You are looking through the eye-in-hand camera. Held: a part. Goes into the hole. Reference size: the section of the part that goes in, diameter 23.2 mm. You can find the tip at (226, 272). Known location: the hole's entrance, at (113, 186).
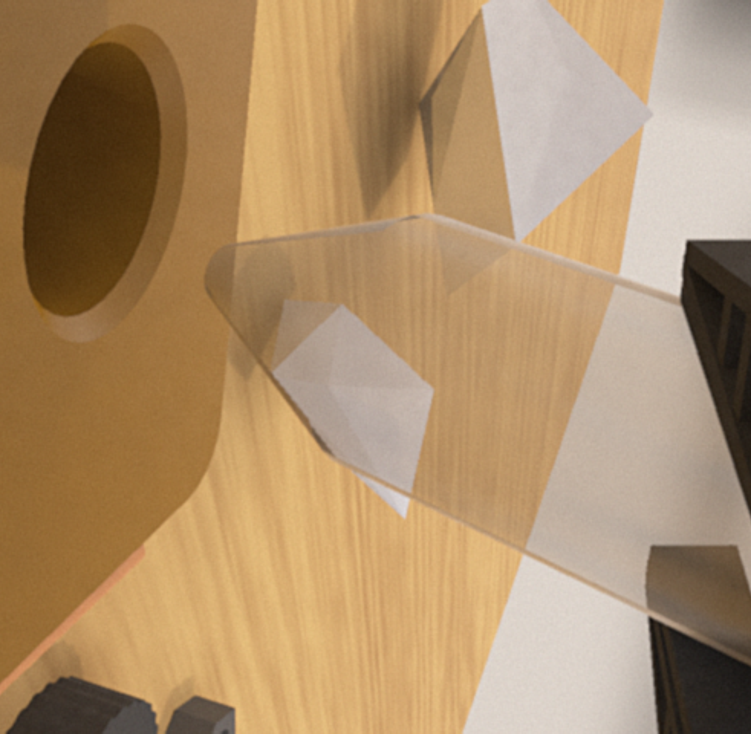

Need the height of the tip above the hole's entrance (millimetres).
11.8 mm
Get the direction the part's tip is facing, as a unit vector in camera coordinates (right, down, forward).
[-0.79, -0.33, 0.51]
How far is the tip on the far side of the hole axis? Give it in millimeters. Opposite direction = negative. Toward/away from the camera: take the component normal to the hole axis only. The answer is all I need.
+2.9
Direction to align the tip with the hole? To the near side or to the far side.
Near side
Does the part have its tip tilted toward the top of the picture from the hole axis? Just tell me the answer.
Yes
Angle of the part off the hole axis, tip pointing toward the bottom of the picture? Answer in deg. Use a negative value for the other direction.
-6
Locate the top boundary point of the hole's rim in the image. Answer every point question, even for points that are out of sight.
(145, 50)
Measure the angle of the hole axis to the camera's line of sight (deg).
63 degrees
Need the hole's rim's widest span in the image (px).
280 px
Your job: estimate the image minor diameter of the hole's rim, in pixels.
133 px
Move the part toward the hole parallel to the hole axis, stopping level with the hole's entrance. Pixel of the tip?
(115, 245)
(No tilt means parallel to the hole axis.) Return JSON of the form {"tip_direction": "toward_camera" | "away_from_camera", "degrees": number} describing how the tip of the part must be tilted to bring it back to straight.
{"tip_direction": "toward_camera", "degrees": 20}
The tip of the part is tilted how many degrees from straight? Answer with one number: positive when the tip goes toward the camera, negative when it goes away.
-20°
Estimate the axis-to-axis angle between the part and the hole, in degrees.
21 degrees
